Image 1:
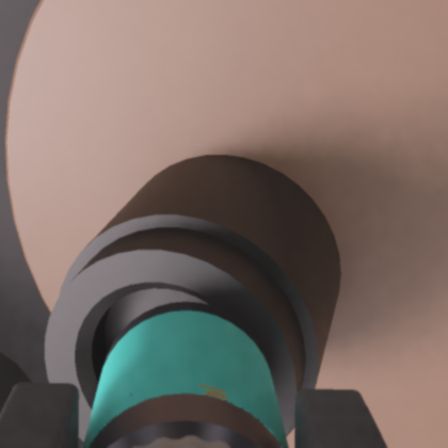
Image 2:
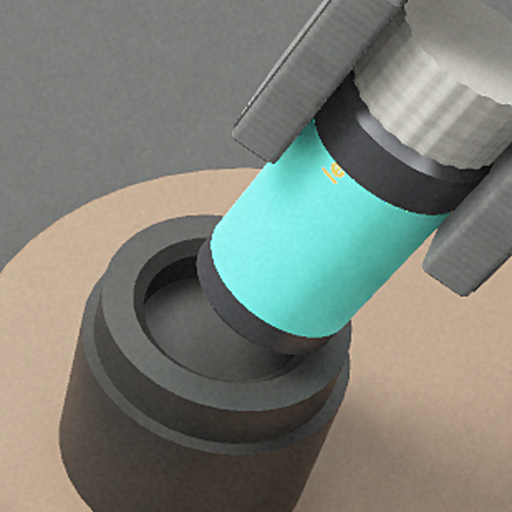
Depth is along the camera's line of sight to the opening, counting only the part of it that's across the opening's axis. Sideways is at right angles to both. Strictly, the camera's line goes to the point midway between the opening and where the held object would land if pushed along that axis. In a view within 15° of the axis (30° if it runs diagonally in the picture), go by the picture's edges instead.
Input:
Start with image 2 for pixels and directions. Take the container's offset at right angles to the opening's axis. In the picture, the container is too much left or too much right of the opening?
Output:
Too much right
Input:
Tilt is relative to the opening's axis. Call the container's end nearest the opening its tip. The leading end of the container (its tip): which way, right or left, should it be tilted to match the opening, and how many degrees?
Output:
Right, 17°
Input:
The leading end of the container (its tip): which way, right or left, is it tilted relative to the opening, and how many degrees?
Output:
Left, 17°
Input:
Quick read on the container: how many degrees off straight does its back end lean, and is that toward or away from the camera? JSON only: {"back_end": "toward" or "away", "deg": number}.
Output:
{"back_end": "away", "deg": 9}
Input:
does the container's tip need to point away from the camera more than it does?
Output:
yes
